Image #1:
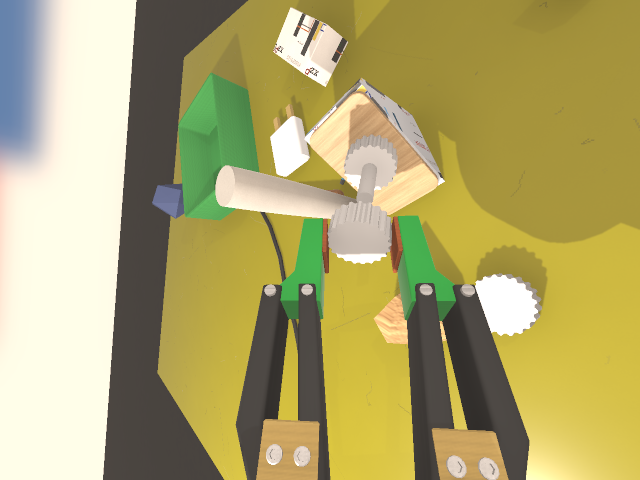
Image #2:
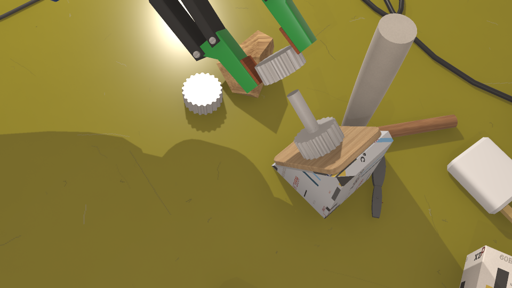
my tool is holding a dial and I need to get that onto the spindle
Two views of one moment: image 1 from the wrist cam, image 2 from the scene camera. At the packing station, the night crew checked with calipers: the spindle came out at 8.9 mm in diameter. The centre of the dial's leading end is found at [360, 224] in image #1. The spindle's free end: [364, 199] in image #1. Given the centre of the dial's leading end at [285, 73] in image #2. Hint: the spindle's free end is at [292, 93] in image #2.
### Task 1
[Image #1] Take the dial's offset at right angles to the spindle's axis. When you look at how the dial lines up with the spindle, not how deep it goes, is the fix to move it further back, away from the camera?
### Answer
No
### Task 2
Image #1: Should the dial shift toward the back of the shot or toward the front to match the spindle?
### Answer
Toward the front
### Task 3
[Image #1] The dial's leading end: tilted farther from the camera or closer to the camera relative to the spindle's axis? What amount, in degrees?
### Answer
closer, 2.8 deg
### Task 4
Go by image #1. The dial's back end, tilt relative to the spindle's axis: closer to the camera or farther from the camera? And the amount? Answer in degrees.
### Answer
farther, 2.8 deg
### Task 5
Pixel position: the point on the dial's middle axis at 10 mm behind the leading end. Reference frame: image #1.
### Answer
[358, 238]
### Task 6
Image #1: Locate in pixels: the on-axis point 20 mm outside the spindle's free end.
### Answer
[360, 223]
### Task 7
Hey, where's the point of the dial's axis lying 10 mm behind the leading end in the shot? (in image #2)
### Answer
[277, 59]
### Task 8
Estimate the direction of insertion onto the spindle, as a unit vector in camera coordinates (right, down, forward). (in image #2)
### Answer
[0.51, 0.81, 0.29]
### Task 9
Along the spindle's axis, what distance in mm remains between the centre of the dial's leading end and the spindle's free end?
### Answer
13 mm
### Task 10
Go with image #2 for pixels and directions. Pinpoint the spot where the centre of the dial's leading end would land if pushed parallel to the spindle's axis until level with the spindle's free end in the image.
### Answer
[294, 89]
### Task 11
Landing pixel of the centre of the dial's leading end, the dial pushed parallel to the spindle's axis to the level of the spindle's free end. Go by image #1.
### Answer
[363, 209]
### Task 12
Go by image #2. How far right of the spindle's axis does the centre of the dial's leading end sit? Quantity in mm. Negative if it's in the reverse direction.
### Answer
2
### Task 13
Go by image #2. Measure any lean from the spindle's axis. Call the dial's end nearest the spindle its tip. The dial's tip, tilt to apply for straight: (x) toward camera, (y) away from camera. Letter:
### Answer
y
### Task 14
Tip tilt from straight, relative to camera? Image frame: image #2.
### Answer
2.6° toward the camera.
